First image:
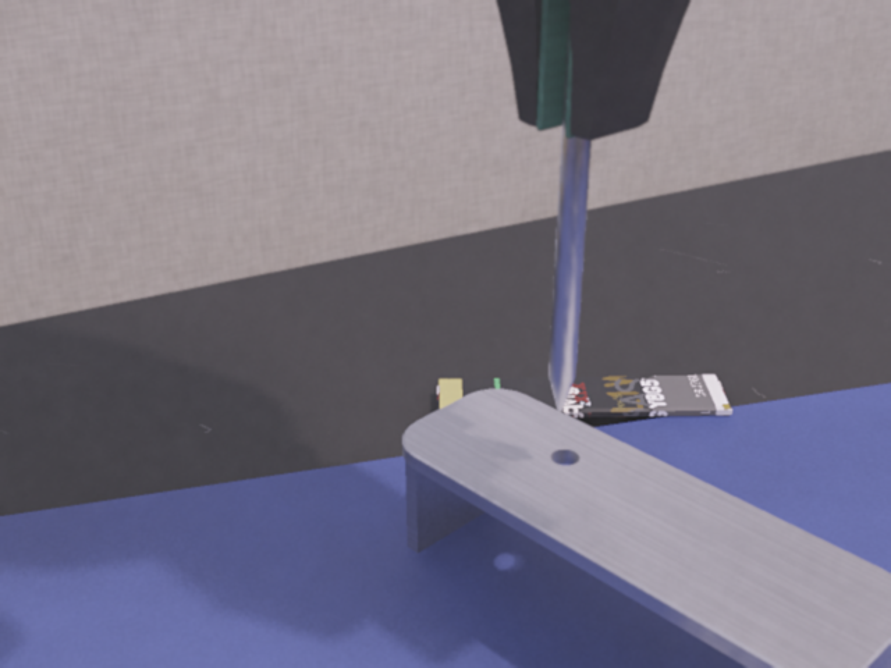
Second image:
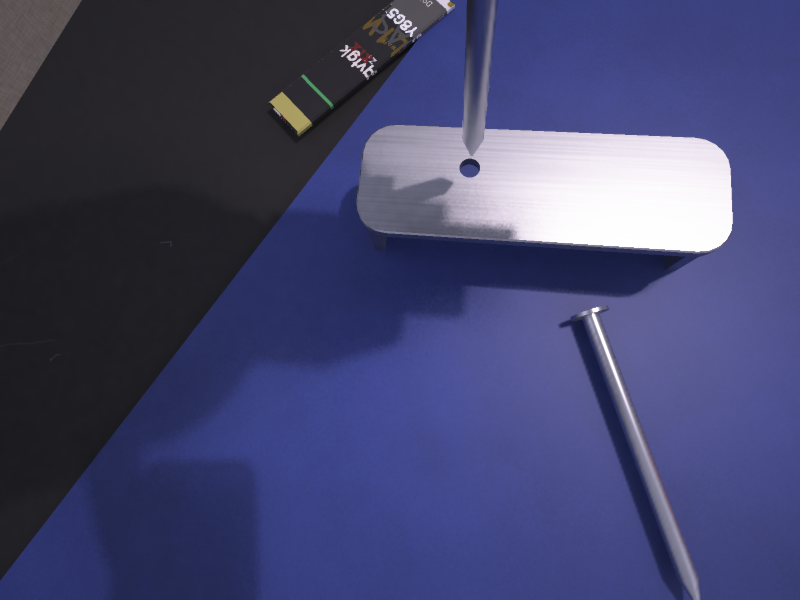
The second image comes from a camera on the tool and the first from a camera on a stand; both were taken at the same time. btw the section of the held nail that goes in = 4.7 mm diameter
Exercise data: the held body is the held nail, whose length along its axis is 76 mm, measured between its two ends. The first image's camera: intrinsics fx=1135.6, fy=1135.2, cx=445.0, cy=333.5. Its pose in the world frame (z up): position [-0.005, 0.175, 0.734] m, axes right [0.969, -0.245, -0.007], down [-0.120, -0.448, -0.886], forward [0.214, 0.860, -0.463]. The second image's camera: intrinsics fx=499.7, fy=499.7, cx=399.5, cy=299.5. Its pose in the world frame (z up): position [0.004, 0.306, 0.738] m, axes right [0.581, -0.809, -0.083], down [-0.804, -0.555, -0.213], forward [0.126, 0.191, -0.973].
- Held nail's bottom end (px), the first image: (559, 410)
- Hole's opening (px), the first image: (565, 457)
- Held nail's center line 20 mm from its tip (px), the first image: (566, 304)
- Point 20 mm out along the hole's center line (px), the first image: (570, 359)
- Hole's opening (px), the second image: (469, 168)
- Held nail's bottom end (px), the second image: (471, 154)
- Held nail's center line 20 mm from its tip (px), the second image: (475, 99)
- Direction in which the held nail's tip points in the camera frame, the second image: [0.10, 0.26, 0.96]
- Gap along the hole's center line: 10.7 mm
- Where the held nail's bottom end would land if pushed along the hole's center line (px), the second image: (469, 175)
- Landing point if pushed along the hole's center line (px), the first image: (557, 462)
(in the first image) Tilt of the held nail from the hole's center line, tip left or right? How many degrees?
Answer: 0.8 deg left
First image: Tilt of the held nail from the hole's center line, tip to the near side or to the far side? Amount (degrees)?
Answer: 2.9 deg to the near side
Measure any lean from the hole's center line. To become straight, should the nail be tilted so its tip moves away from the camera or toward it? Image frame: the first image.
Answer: It should be tilted so its tip moves away from the camera.
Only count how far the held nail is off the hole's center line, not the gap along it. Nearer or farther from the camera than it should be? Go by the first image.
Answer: nearer
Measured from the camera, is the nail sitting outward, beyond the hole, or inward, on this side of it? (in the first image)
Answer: Inward
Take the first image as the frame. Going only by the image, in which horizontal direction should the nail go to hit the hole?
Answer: Rightward
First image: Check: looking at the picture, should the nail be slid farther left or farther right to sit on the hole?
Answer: Farther right
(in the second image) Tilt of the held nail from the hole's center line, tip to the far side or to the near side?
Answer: Near side
